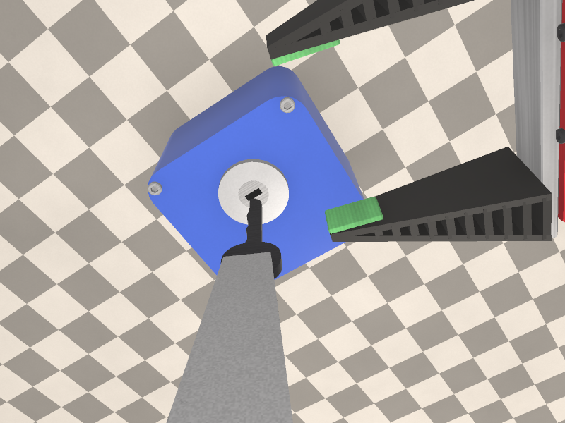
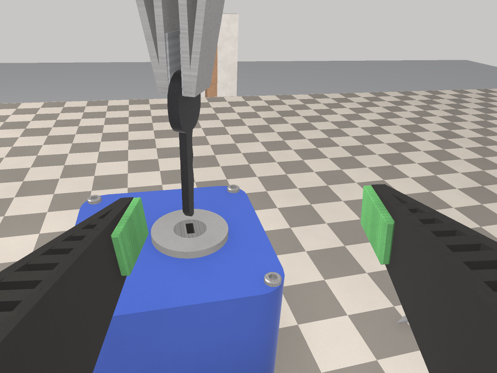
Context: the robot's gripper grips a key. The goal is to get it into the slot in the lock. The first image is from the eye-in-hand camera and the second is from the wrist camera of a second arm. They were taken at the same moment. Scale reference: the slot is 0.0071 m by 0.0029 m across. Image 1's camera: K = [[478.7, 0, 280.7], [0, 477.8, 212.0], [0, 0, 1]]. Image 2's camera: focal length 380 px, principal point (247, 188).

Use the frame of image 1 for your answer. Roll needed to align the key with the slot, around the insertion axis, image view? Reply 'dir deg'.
ccw 27
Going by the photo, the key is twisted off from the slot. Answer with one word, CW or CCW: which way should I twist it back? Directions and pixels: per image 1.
CCW
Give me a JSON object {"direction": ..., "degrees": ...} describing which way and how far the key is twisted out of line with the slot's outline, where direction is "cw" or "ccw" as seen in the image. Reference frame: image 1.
{"direction": "cw", "degrees": 27}
